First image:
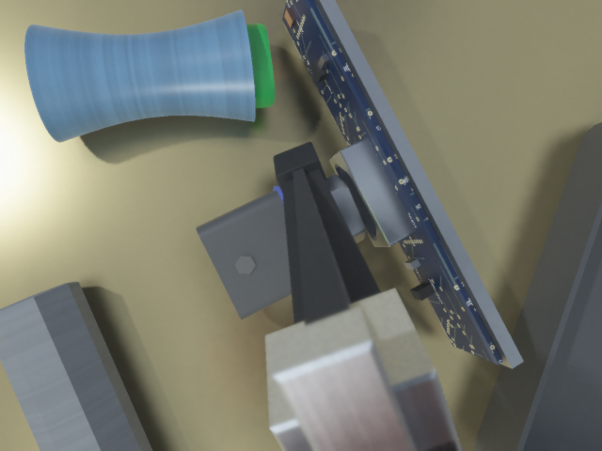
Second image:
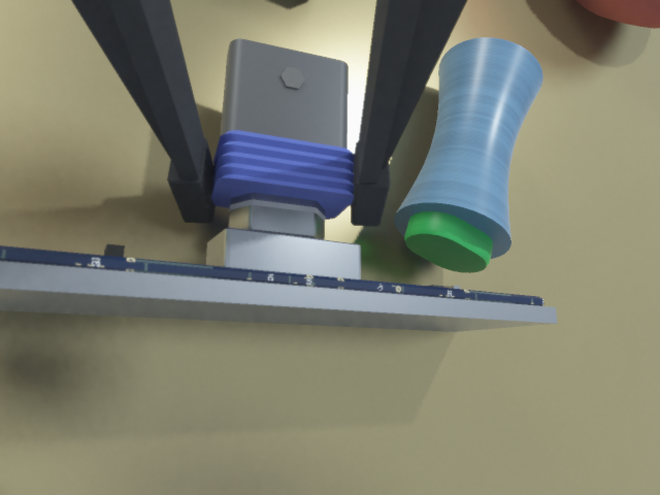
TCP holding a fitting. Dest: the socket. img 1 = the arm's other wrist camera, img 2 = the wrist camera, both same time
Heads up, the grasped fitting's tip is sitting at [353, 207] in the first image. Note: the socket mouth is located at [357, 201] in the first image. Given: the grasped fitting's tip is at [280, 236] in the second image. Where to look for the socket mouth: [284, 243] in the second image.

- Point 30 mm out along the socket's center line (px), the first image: [285, 240]
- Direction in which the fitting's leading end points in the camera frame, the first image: [0.89, -0.44, 0.14]
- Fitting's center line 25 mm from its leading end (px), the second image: [284, 151]
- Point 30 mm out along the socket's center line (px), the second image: [287, 140]
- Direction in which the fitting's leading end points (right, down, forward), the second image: [-0.02, 0.96, -0.27]
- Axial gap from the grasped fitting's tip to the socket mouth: 2.1 mm
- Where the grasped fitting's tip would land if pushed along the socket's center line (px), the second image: [279, 243]
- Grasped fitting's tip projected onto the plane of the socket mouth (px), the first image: [358, 204]
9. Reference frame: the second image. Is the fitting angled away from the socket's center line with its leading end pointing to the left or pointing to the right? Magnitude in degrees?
1 degree left
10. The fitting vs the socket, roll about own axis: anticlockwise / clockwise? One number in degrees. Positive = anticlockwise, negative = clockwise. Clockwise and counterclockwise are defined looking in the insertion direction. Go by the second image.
-10
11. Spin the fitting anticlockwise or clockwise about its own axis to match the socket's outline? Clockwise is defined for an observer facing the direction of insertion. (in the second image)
Anticlockwise
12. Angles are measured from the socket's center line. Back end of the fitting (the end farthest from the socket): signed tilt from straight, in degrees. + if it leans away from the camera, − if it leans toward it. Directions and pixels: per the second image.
2°
